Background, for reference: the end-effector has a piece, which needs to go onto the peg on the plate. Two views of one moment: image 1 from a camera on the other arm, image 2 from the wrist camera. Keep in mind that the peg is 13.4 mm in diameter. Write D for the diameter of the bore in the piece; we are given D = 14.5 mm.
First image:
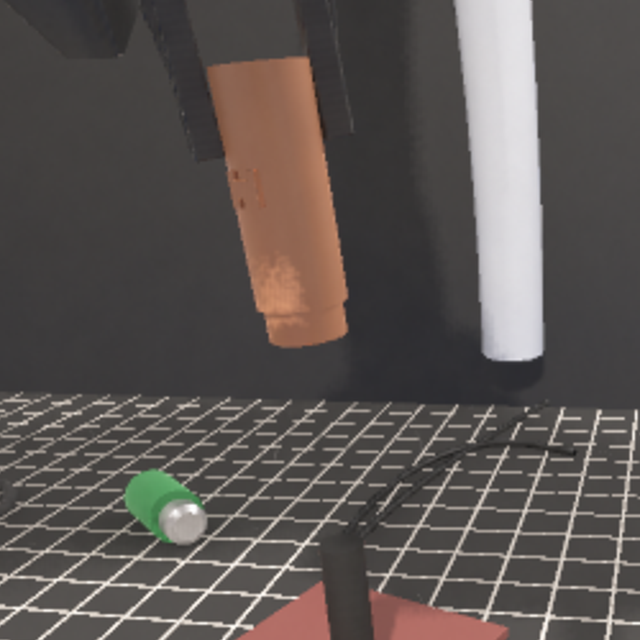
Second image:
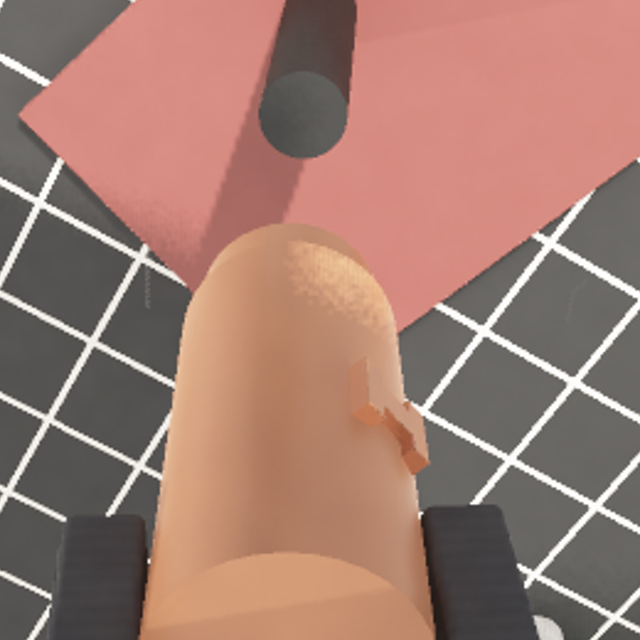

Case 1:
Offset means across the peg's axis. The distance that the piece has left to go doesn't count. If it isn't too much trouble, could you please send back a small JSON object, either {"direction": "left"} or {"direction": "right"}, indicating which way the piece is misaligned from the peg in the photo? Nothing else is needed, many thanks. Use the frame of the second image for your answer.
{"direction": "right"}
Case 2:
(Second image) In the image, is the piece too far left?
No
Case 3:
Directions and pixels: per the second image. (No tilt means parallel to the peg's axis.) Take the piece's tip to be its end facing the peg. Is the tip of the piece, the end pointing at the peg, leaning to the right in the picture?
No
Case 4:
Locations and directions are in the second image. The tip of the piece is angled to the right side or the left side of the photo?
It is angled to the left side.
